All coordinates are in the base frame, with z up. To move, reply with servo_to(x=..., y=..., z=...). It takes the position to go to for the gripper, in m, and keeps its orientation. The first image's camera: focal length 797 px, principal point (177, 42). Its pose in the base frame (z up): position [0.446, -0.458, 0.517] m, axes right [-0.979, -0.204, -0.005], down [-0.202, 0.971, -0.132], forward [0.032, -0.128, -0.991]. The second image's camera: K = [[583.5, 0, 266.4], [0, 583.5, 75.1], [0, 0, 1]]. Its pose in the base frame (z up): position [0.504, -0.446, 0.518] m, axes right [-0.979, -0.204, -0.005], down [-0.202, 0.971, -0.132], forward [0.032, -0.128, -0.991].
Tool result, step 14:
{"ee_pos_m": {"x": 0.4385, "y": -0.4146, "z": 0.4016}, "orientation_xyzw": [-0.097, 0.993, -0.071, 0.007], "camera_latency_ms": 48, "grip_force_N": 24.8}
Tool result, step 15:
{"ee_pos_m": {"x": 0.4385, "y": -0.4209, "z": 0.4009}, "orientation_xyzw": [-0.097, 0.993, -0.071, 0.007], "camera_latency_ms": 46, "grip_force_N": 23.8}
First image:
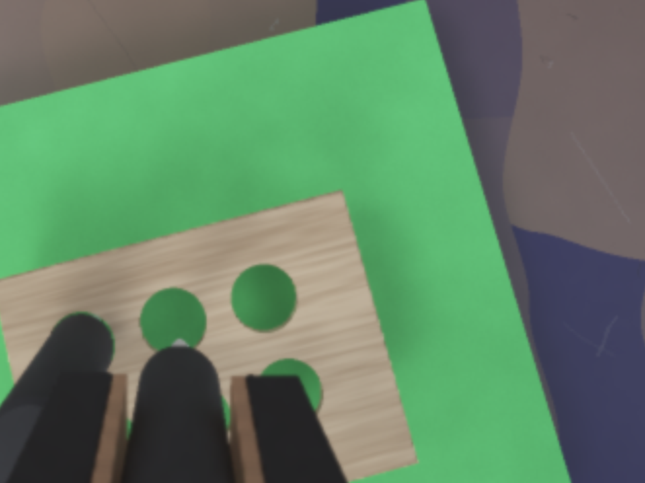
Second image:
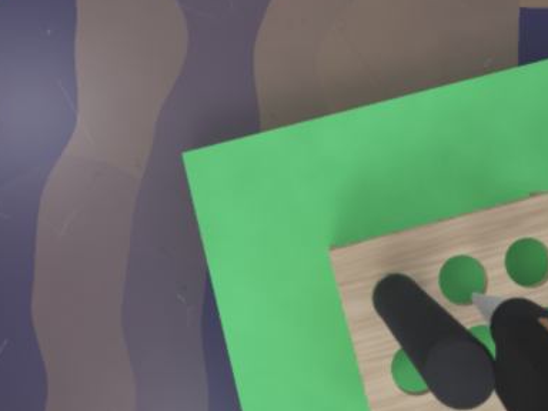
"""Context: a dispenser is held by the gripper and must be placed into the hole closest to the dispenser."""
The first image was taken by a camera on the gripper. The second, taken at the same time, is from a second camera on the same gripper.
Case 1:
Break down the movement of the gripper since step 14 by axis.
{"x": 0.0000, "y": -0.0063, "z": -0.0007}
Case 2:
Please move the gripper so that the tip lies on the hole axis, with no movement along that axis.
servo_to(x=0.4406, y=-0.4240, z=0.4009)
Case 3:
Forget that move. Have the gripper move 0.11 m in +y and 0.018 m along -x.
servo_to(x=0.4205, y=-0.3109, z=0.4009)
